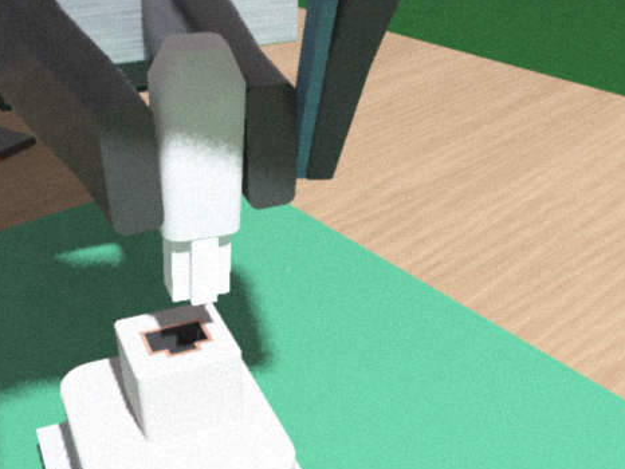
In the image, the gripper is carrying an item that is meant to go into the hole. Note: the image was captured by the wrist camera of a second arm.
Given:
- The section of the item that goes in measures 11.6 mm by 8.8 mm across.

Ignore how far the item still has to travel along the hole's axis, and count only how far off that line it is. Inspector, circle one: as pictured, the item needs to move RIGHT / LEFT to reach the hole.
Left
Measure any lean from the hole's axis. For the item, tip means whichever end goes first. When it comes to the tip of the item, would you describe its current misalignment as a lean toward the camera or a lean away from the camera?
Away
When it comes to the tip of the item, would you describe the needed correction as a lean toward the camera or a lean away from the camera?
Toward
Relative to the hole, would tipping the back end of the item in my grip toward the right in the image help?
No
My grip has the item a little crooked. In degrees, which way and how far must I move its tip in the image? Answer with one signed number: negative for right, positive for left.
-4°
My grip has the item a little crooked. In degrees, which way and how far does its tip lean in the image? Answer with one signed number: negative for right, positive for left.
4°
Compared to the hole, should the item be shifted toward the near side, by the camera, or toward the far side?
Toward the far side, 2.7 mm.
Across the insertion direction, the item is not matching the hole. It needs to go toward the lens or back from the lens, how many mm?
Back from the lens, 2.7 mm.
